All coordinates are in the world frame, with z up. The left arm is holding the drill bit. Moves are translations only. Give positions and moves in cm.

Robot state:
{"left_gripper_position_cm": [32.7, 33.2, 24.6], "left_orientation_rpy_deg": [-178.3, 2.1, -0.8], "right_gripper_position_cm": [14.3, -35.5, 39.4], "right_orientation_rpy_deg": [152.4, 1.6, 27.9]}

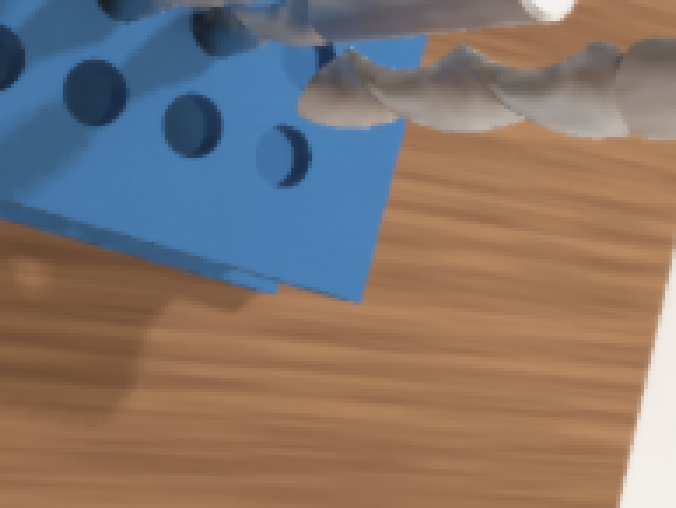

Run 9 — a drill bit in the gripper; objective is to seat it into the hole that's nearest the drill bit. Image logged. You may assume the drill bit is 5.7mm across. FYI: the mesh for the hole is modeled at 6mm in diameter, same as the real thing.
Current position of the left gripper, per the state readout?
[32.7, 33.2, 24.6]
